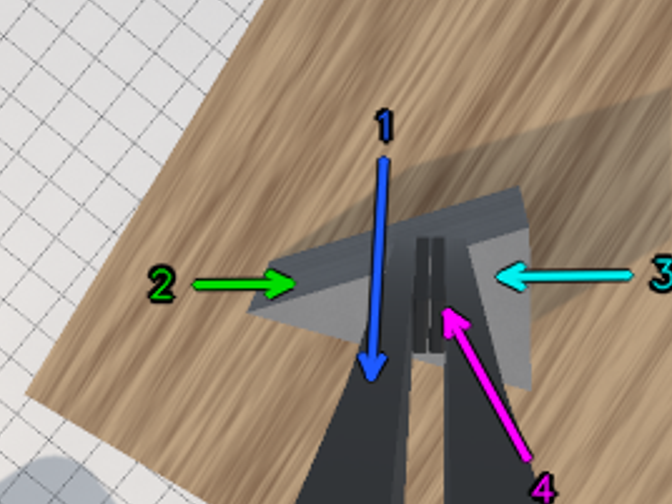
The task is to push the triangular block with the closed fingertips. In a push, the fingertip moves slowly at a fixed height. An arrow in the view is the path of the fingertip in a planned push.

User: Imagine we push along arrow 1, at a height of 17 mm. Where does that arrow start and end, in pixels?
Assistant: From (383, 160) to (371, 376)

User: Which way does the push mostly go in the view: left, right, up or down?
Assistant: down

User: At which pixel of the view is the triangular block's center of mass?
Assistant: (436, 283)

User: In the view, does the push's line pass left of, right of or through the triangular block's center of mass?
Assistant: Left of it

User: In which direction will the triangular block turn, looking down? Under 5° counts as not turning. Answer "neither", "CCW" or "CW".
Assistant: CCW
